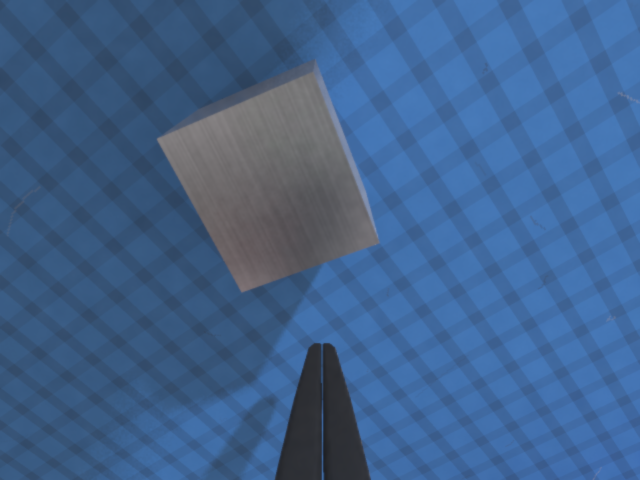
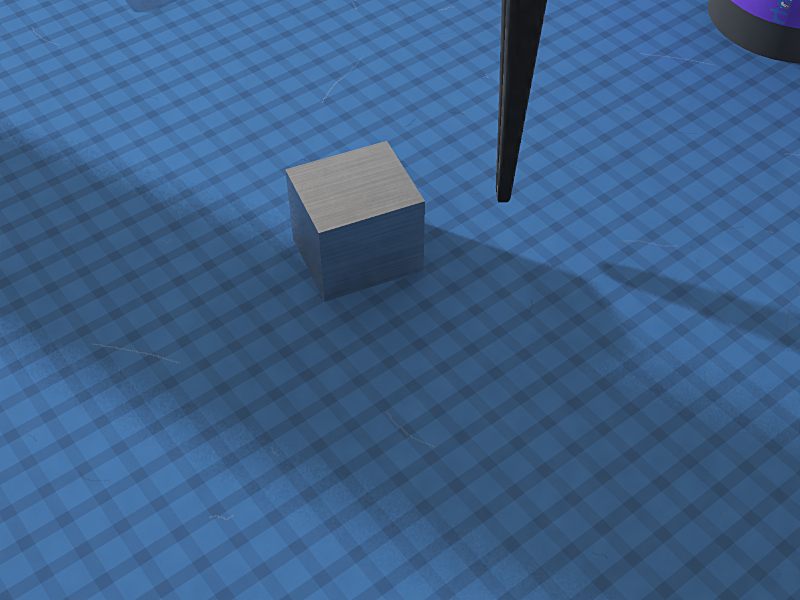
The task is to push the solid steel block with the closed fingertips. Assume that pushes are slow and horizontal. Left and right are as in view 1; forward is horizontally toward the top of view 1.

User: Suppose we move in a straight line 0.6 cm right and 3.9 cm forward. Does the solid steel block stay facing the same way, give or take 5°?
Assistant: No

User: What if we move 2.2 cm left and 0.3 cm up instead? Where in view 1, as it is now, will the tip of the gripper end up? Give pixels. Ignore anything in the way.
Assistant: (231, 355)
